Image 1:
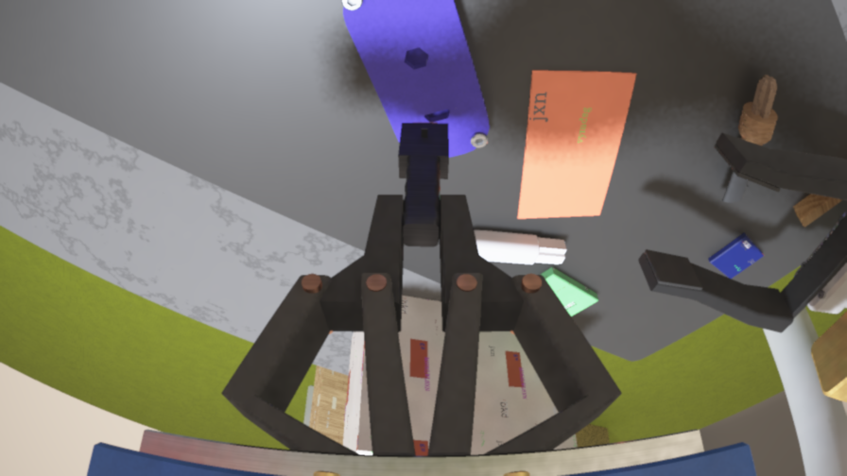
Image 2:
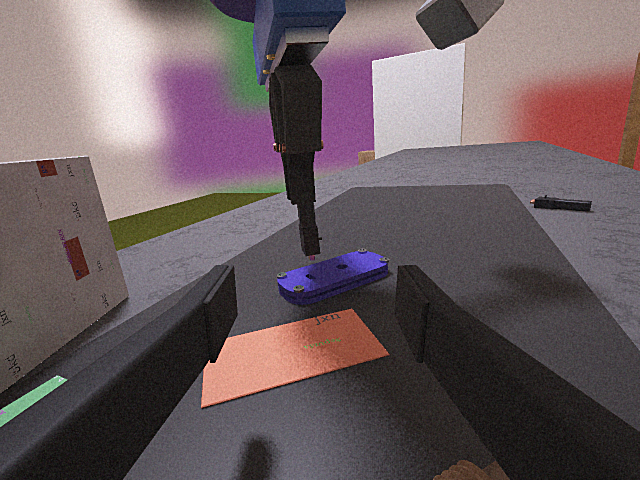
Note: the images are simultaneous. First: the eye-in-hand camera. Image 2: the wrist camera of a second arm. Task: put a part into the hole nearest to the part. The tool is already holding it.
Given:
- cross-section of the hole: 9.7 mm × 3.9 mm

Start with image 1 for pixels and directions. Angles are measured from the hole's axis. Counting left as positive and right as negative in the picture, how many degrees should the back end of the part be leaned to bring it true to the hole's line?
-2°

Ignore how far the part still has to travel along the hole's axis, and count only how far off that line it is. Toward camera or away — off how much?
3.0 mm toward the camera.

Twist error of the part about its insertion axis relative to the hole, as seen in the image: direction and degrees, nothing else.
clockwise 18°

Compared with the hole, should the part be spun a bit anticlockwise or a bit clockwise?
anticlockwise

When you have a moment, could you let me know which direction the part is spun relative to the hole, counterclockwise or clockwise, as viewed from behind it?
Clockwise

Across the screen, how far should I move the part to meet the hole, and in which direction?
4.6 mm to the right
